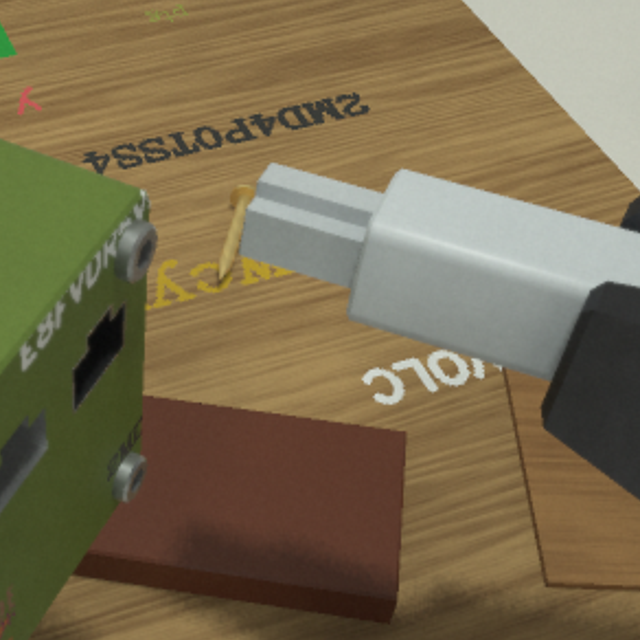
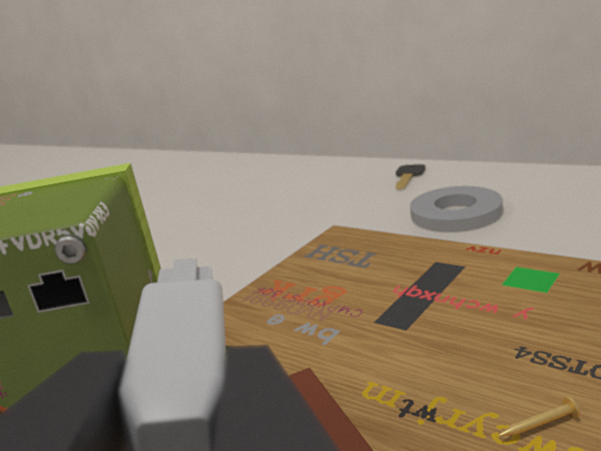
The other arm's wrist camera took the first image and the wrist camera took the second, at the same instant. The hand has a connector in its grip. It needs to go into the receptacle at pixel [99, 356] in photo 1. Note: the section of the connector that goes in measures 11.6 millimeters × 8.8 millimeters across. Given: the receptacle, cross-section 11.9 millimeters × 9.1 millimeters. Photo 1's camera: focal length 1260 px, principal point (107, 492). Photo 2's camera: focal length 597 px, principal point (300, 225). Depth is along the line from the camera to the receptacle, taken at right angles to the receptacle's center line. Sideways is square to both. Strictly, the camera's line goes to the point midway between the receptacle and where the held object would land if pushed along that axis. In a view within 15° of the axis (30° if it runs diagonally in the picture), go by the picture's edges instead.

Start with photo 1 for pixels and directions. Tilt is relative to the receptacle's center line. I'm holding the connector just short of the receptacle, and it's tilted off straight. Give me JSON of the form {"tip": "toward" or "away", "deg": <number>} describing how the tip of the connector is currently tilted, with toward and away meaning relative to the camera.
{"tip": "toward", "deg": 3}

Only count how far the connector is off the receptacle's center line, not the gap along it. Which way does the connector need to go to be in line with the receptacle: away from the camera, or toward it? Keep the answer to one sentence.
It needs to go toward the camera.

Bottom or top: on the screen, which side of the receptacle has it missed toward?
top

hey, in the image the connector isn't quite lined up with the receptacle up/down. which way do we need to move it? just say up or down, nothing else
down

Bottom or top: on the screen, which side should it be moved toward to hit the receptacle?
bottom

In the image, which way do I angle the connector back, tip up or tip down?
Tip up

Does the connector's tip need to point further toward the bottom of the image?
No

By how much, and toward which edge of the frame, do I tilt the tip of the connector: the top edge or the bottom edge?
3° toward the top edge
